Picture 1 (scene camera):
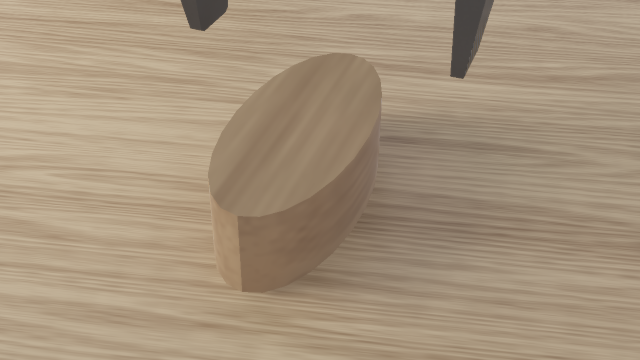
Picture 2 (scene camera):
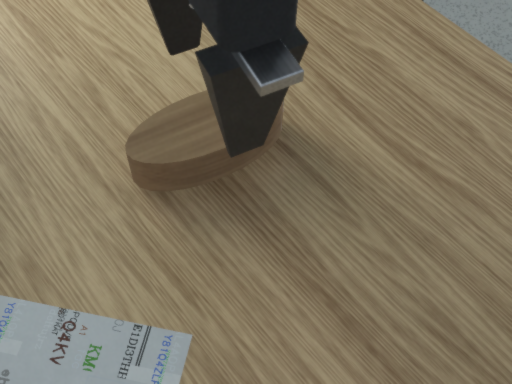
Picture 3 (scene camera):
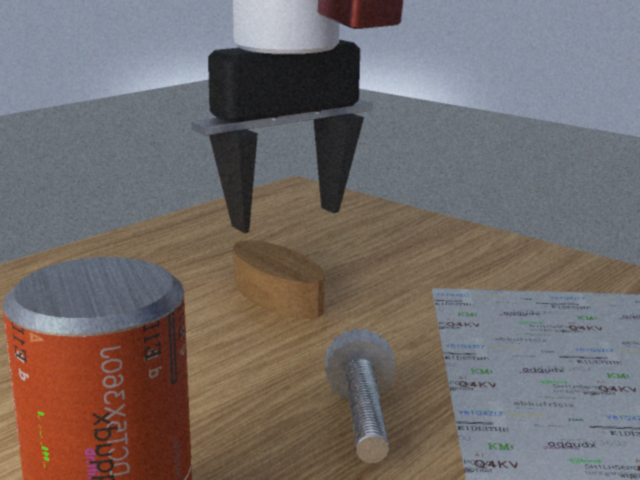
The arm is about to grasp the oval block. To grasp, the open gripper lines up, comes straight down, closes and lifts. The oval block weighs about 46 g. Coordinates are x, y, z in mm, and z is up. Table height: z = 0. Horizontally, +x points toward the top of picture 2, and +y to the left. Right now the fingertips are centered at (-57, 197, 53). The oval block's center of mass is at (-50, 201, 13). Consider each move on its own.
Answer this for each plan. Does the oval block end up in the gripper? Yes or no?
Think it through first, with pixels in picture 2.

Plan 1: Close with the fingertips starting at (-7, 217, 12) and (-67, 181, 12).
Open fingertips: (184, 80) and (243, 162)
Their height above the table: 12 mm
Way in: clear.
The fingers overlap it by 14 mm from their tips.
Width at the pads: 40 mm
Once gripped, the pads press on it head-on.
Weight: about 46 g
Center of mass: (208, 136), 8 mm horizontally from the middle of where it's gripped
The pads can hold that.
Answer: Yes

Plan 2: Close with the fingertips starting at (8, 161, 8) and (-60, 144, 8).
Open fingertips: (278, 67) and (310, 157)
Their height above the table: 8 mm
Way in: clear.
The fingers overlap it by 18 mm from their tips.
They only catch its edge, so the first finger pushes it aside.
Answer: No

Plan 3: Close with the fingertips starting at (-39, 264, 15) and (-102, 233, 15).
Open fingertips: (96, 118) and (141, 213)
Their height above the table: 15 mm
Way in: clear.
The fingers overlap it by 11 mm from their tips.
They meet a corner or a slope.
That's too steep for friction to hold.
Answer: No

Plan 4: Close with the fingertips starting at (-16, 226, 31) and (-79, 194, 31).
Open fingertips: (165, 69) and (217, 160)
Their height above the table: 31 mm
Way in: clear.
Between the pads: nothing. They close 5 mm short of it.
Answer: No

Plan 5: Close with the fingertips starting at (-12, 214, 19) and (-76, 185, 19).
Open fingertips: (189, 77) and (235, 168)
Their height above the table: 19 mm
Way in: clear.
The fingers overlap it by 7 mm from their tips.
Width at the pads: 40 mm
Once gripped, the pads press on it head-on.
Weight: about 46 g
Center of mass: (208, 136), 4 mm horizontally from the middle of where it's gripped
The pads can hold that.
Answer: Yes

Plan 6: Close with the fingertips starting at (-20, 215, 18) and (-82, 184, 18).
Open fingertips: (185, 89) and (238, 179)
Their height above the table: 18 mm
Way in: clear.
The fingers overlap it by 8 mm from their tips.
Width at the pads: 40 mm
Once gripped, the pads press on it head-on.
Weight: about 46 g
Center of mass: (208, 136), 1 mm horizontally from the middle of where it's gripped
The pads can hold that.
Answer: Yes

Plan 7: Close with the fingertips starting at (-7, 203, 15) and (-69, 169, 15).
Open fingertips: (208, 77) and (265, 162)
Their height above the table: 15 mm
Way in: clear.
The fingers overlap it by 11 mm from their tips.
Width at the pads: 39 mm
Once gripped, the pads press on it head-on.
Weight: about 46 g
Center of mass: (208, 136), 19 mm horizontally from the middle of where it's gripped
The pads can hold that.
Answer: Yes

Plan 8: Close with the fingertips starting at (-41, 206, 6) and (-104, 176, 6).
Open fingertips: (200, 131) and (252, 227)
Their height above the table: 6 mm
Way in: a finger hits the oval block at (187, 112).
Answer: No
